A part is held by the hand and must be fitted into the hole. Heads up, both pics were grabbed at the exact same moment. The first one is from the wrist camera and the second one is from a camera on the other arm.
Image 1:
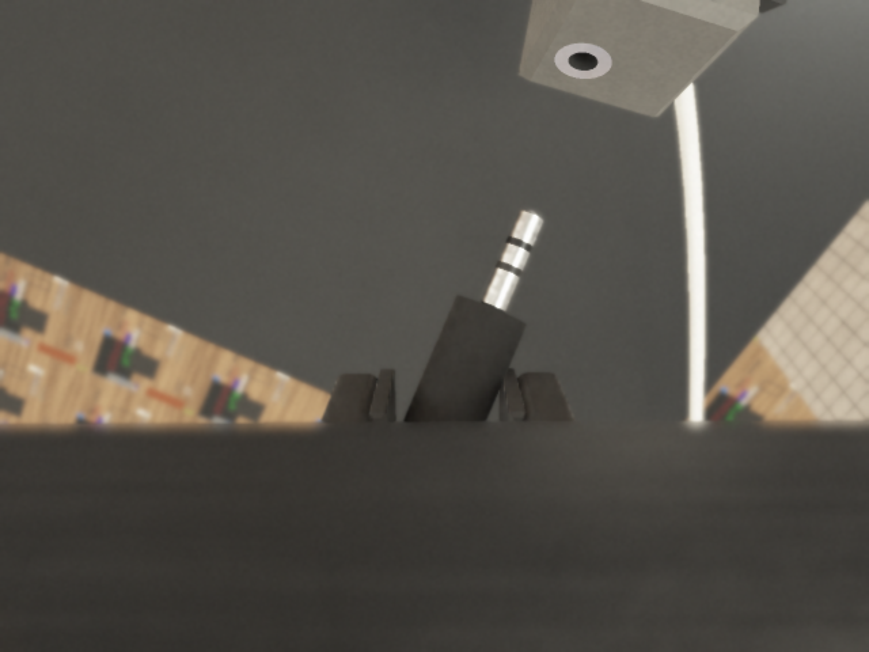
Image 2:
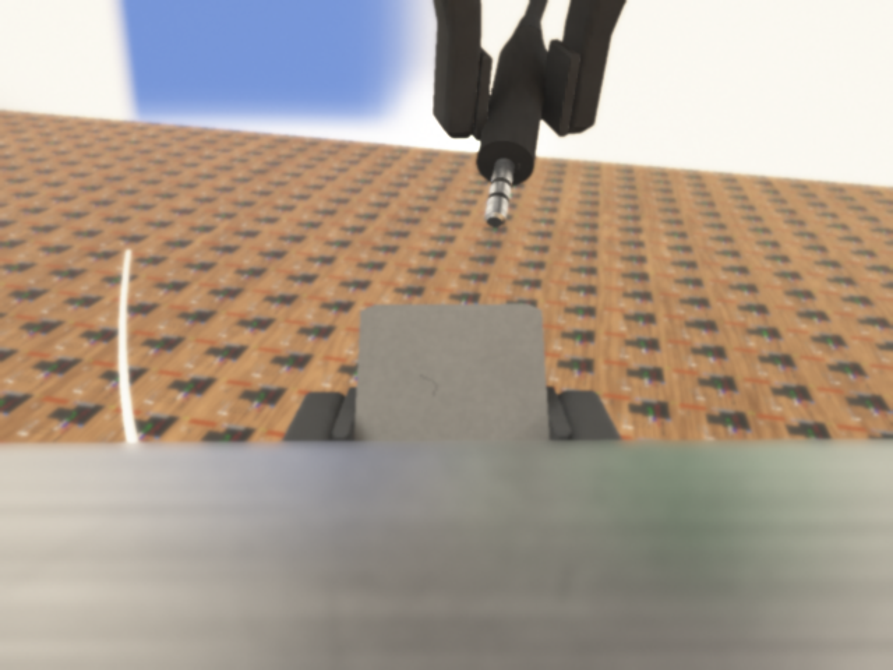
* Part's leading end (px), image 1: [532, 212]
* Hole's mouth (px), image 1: [583, 61]
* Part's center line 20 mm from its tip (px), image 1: [473, 352]
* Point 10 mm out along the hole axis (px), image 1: [572, 125]
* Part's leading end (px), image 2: [494, 222]
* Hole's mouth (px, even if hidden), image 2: [483, 342]
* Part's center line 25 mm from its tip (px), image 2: [512, 123]
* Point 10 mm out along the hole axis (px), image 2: [481, 280]
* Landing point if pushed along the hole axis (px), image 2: [498, 351]
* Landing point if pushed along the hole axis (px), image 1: [557, 70]
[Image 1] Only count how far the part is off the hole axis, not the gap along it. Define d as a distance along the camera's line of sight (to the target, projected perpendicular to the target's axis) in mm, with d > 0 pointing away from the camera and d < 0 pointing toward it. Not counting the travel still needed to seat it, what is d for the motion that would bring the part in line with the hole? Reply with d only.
-2.6
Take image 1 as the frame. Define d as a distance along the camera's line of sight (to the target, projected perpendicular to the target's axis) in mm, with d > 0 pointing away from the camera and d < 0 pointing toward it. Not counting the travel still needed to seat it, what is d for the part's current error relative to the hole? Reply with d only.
2.6
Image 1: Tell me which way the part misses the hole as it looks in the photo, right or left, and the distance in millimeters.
Left, 3.2 millimeters
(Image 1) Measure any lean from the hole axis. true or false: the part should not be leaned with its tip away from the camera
false
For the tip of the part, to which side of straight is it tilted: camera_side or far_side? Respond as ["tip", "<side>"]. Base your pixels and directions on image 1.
["tip", "camera_side"]
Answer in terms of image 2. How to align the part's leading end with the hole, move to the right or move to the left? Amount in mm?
2.2 mm left
